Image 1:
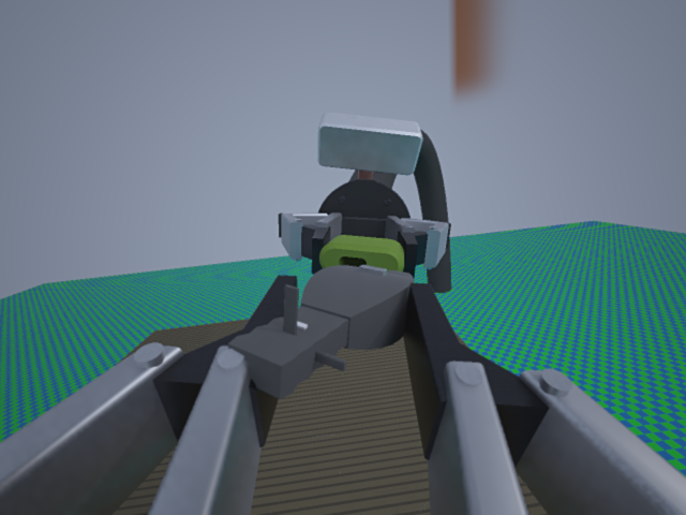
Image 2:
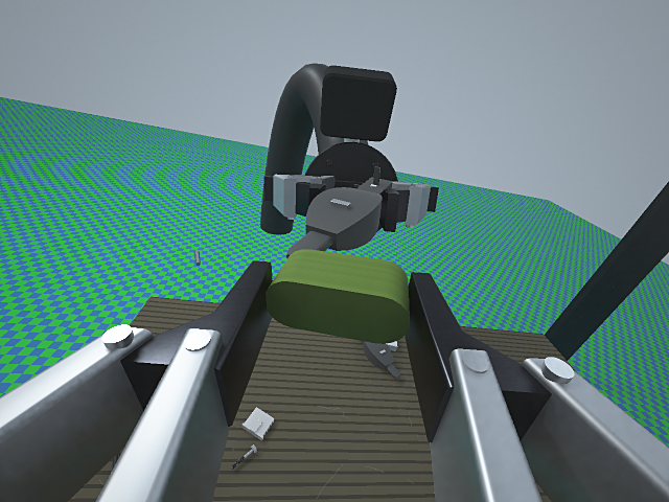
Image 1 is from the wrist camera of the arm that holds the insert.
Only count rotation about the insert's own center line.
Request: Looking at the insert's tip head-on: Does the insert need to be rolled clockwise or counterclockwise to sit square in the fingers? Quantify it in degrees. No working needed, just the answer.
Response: Clockwise, 2°
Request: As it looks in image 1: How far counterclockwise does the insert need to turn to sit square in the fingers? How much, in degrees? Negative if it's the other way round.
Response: +2
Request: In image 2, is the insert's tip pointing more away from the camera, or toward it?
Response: Toward
